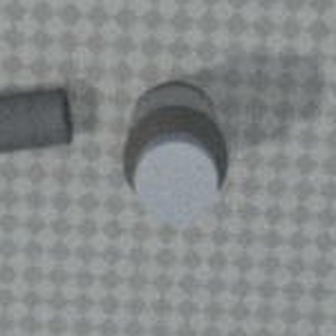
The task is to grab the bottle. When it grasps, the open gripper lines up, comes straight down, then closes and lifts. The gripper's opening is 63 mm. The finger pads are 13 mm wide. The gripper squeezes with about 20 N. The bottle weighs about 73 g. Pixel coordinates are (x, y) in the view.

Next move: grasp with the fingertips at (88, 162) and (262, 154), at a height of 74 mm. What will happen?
It's held firmly, and lifts cleanly.
